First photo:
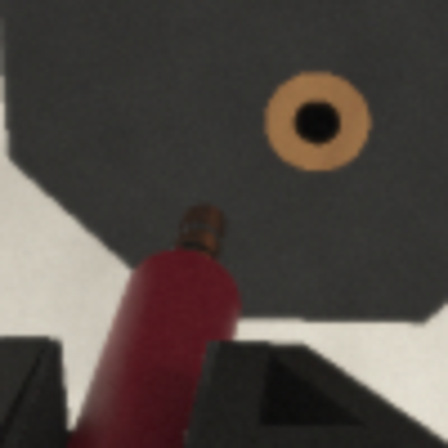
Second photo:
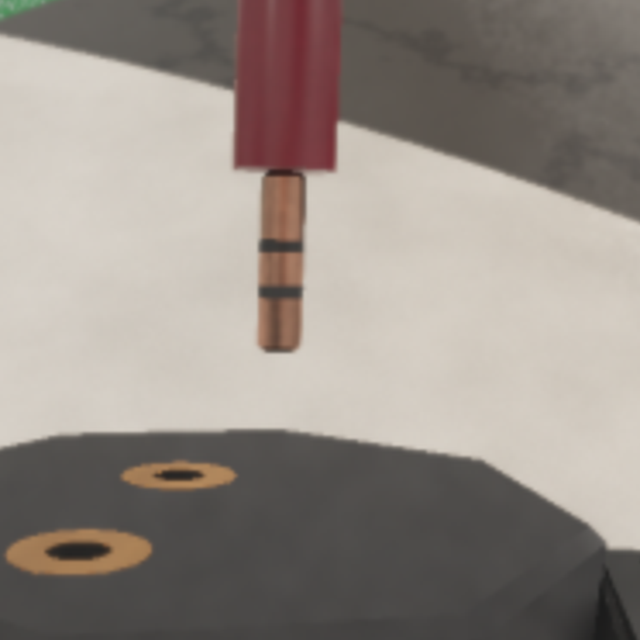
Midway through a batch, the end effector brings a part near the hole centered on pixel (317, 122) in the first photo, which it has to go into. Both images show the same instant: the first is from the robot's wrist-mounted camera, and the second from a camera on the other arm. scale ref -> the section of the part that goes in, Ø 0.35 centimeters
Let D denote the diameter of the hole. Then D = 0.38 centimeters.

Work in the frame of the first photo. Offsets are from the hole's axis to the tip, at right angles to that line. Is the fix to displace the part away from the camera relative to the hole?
No

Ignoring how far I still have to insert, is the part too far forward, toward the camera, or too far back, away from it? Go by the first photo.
It's too far back.

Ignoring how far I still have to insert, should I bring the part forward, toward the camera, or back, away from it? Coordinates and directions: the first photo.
I should bring it forward.

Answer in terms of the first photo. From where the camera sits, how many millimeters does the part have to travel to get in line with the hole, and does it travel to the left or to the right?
7.0 mm, to the right

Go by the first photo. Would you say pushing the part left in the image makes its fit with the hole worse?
Yes
